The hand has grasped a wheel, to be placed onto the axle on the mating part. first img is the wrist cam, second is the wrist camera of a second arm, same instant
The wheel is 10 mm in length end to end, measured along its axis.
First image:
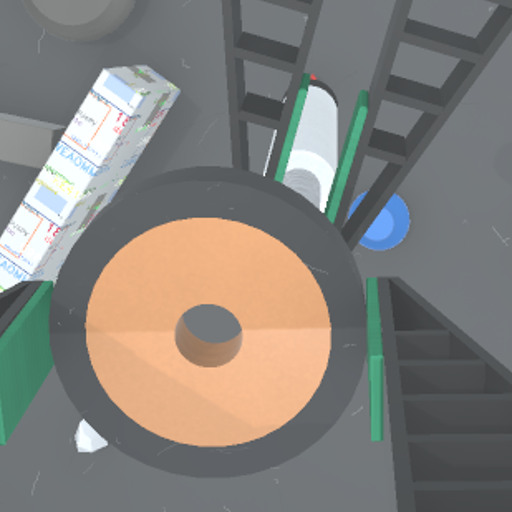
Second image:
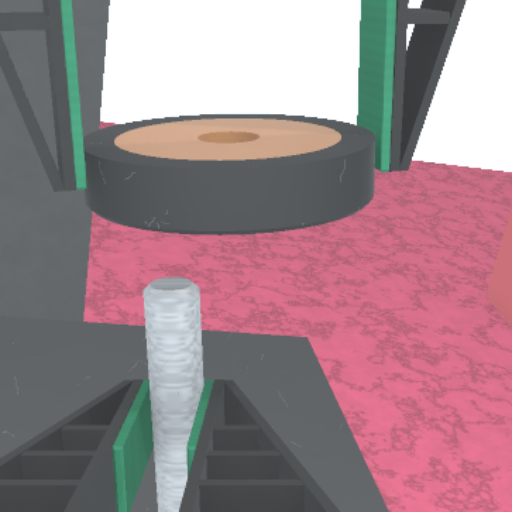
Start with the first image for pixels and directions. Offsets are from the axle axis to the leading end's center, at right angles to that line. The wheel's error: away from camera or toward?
Away from the camera.
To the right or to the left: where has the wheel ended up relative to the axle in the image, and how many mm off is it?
To the left, 10 mm
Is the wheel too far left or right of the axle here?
left
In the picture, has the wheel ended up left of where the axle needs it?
Yes
